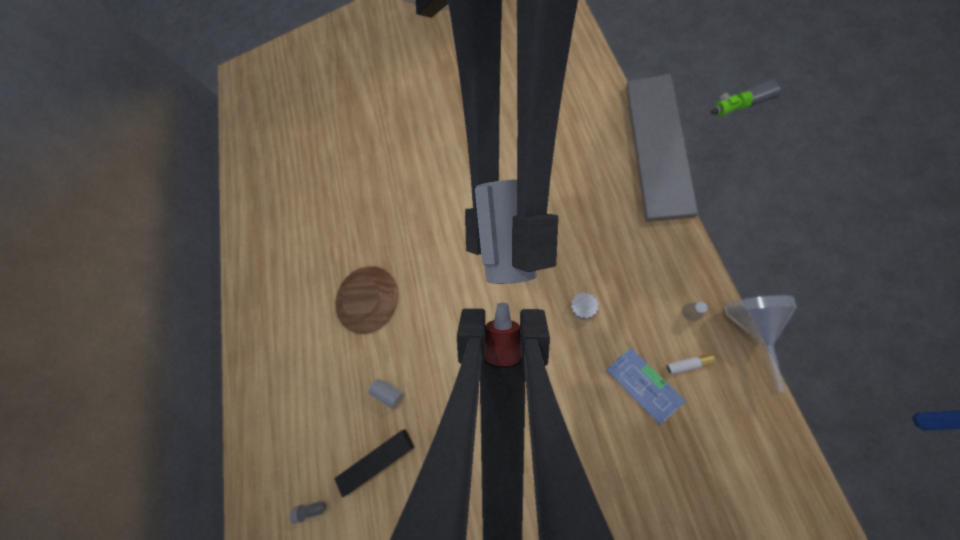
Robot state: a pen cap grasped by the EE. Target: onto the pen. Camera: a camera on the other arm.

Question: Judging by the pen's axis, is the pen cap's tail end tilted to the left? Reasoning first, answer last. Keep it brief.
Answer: Leading end at (511, 278)
30 mm back along its center line: (504, 201)
If it were straight, that would be at (511, 200)
The difference has a component of 7.6 px to the left
At about 2.69 px/mm, that's 7.6 / 2.69 = 2.8 mm
Its tail end leans asin(2.8 / 30) = 5° that way, so its leading end points to the right
Answer: yes
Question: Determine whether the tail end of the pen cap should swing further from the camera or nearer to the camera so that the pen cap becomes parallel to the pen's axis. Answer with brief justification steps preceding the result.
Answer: If it were straight, the pen cap would be seen about 73° from end-on
It's seen about 81° from end-on
Its tail end leans 81 - 73 = 8° further from the camera, so its leading end points nearer to the camera
Answer: nearer
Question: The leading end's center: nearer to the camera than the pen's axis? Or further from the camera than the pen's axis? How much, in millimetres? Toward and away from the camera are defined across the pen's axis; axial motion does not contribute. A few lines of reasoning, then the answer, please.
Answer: Leading end at (511, 278), pen at (502, 304)
Gap along the axis ≈ 9.7 mm
Pushed straight on, it lands at (511, 302)
Its miss has a component of 2.5 px further from the camera
Scale that way ≈ 0.91 px/mm
Offset = 2.5 / 0.91 = 2.7 mm
Answer: further, 2.7 mm
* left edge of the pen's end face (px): (497, 304)
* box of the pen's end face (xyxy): [497, 302, 508, 306]
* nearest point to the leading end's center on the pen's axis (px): (502, 280)
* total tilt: 9°
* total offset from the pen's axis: 4.2 mm
